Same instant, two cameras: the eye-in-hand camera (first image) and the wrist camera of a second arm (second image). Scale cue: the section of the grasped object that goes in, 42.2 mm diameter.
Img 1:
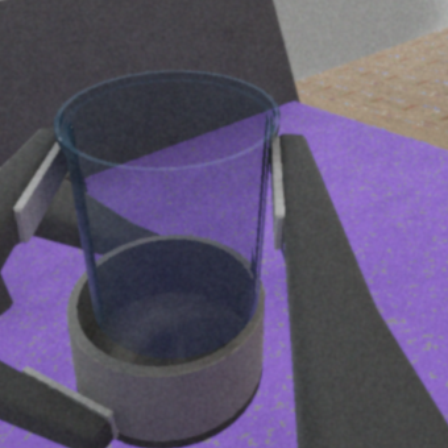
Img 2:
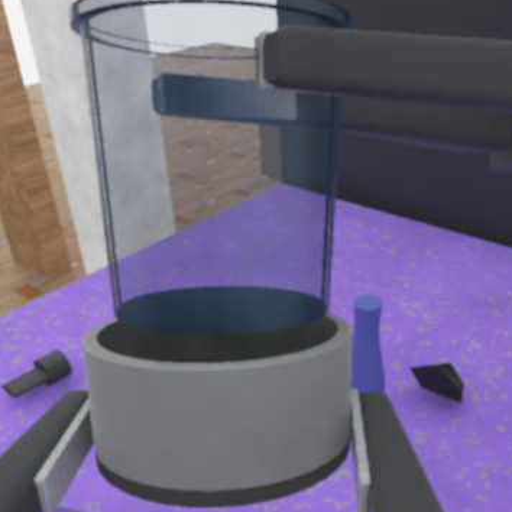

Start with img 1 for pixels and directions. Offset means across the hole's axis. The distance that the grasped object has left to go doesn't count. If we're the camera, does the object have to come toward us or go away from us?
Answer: away from us
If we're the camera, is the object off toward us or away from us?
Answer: toward us
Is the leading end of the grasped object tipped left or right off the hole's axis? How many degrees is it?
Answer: 0°
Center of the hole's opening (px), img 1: [167, 293]
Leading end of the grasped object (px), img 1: [177, 290]
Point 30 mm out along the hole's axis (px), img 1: [162, 197]
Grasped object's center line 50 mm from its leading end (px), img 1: [169, 116]
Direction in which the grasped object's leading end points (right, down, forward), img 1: [-0.01, 0.91, 0.42]
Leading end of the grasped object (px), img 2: [223, 308]
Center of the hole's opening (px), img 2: [220, 328]
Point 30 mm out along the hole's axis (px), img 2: [212, 167]
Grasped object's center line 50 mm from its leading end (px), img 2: [215, 29]
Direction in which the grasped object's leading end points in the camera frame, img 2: [0.00, 0.96, 0.29]
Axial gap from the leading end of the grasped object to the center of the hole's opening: 0.31 cm
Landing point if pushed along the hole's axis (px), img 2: [224, 323]
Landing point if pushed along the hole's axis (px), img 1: [177, 300]
